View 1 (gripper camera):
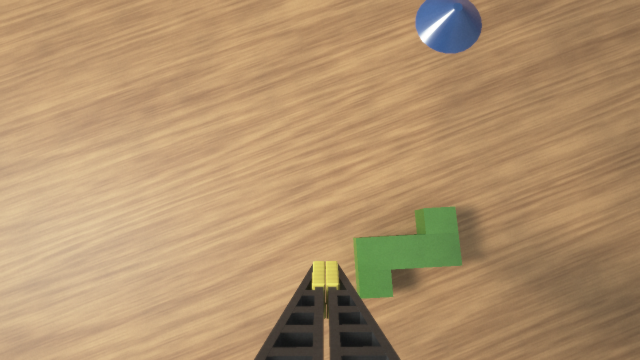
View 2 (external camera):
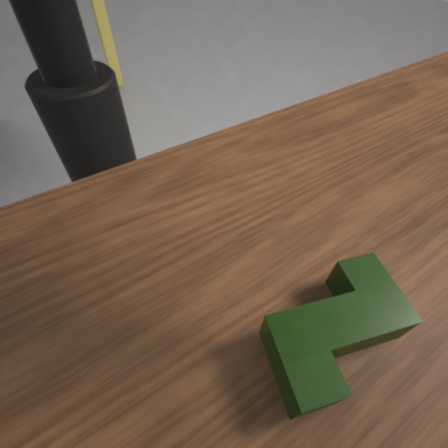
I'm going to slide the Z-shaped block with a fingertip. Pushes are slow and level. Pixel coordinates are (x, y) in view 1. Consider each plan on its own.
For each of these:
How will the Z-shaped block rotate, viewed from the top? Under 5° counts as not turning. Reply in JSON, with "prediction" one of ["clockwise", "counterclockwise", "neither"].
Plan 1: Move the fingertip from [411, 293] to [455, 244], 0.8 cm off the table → {"prediction": "counterclockwise"}
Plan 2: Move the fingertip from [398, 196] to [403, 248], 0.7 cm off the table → {"prediction": "neither"}
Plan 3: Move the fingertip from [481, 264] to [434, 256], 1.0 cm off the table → {"prediction": "neither"}
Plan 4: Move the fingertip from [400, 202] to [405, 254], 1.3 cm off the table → {"prediction": "neither"}
